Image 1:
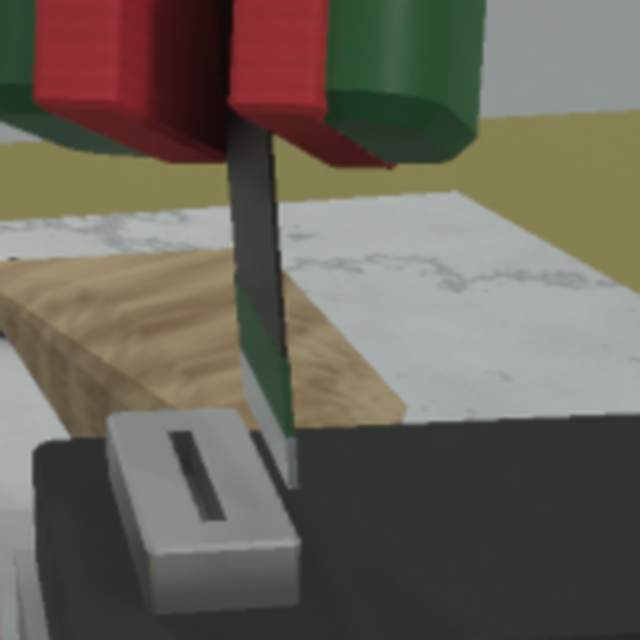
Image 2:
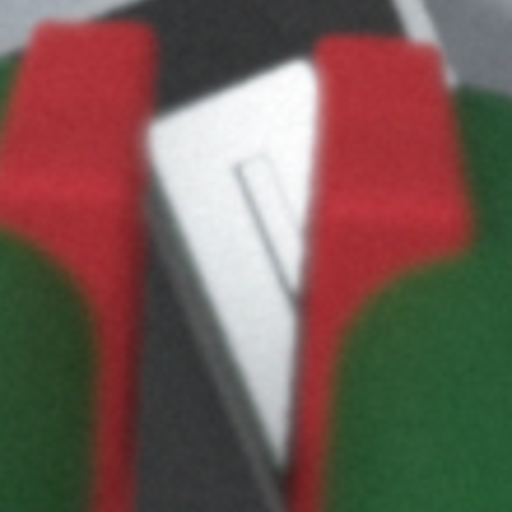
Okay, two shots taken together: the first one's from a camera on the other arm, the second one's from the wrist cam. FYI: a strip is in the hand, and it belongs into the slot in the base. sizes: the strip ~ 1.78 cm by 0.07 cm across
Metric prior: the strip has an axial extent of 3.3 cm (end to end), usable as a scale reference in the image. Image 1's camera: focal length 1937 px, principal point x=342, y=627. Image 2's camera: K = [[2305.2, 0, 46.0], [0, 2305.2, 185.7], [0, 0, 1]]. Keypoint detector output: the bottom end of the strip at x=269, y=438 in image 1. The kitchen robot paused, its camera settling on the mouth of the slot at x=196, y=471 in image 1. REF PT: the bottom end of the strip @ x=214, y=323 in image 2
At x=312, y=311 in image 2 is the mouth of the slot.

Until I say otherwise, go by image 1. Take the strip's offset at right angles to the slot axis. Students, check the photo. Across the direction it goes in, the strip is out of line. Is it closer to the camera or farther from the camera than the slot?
Closer
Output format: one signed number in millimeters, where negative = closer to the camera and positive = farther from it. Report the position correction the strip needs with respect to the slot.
0.9
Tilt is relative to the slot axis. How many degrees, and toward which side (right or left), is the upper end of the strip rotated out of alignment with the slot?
5° to the left
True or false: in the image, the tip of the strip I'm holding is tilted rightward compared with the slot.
True
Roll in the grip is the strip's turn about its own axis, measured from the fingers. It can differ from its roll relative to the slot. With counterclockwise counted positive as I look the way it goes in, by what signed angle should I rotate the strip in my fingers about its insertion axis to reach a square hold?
-27°
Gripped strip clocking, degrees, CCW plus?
+27°
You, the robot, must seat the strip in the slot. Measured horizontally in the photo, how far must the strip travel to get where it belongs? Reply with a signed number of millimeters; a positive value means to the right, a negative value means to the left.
-5.5 mm
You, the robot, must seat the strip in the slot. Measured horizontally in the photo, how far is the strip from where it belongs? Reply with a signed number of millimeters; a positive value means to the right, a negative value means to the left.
+5.5 mm
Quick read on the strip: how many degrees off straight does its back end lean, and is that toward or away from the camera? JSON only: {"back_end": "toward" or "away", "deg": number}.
{"back_end": "toward", "deg": 4}
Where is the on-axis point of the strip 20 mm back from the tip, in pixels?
x=250, y=176
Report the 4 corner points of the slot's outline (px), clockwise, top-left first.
x=168, y=428, x=191, y=427, x=228, y=518, x=203, y=520
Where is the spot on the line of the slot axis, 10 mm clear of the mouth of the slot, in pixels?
x=196, y=344
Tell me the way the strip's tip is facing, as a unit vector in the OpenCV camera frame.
[0.05, 0.86, 0.51]
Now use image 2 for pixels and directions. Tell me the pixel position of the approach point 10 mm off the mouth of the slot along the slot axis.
x=307, y=334
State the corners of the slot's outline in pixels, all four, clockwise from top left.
x=235, y=168, x=264, y=156, x=388, y=454, x=359, y=465
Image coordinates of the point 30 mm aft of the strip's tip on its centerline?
x=211, y=351
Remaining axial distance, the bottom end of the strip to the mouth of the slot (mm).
3.1 mm
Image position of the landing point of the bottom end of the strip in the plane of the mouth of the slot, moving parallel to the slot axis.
x=217, y=316
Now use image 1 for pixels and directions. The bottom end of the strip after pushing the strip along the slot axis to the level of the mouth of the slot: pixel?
x=268, y=476
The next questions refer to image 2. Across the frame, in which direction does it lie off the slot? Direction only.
left
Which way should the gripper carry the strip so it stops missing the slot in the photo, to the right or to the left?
It should carry it to the right.
